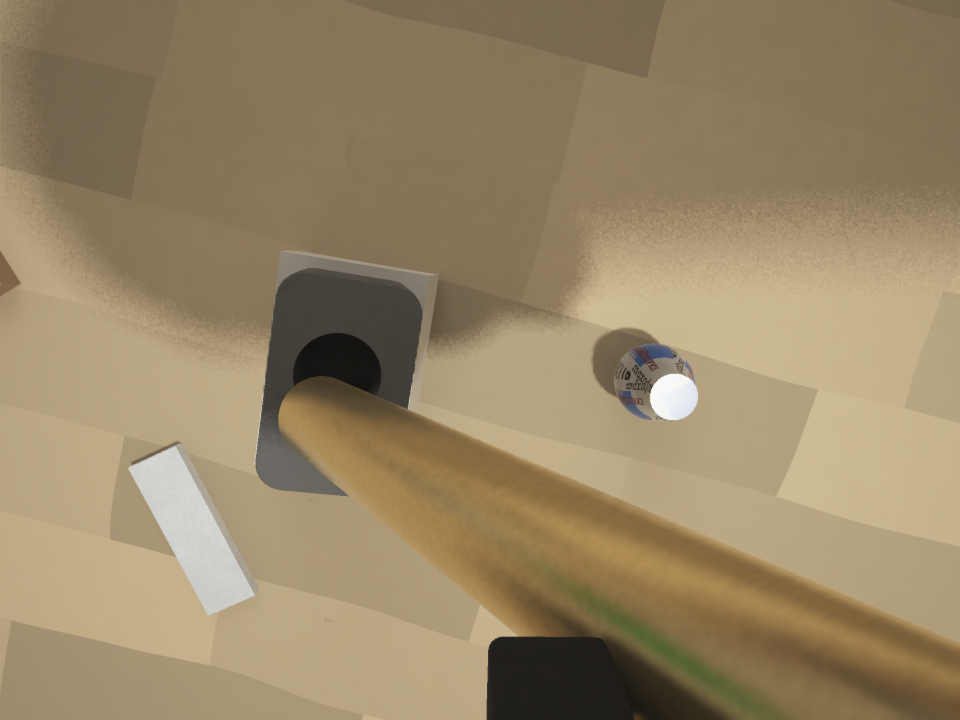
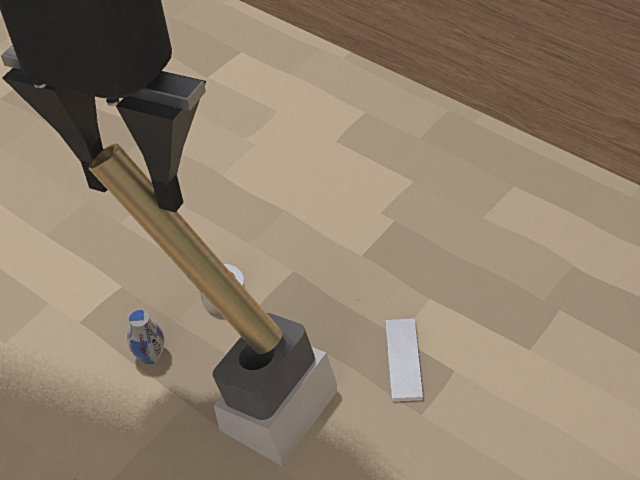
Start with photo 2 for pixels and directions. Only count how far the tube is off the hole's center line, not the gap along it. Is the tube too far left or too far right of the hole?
right

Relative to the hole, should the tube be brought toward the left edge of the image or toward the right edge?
It should be brought toward the left edge.

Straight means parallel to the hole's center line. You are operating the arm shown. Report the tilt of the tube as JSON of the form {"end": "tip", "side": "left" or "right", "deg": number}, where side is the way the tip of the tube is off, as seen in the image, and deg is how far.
{"end": "tip", "side": "right", "deg": 17}

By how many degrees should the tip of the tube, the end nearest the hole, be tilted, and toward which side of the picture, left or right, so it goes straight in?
17° to the left

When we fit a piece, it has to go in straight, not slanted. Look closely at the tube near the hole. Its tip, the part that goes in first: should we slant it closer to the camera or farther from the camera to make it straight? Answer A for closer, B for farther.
B

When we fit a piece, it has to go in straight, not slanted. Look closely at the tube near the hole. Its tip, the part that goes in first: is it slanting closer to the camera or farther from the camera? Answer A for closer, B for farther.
A

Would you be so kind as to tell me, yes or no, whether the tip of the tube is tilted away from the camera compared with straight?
No

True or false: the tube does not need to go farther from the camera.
True

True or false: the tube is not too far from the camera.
False

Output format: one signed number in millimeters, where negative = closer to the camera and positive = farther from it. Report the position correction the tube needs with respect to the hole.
-2.9
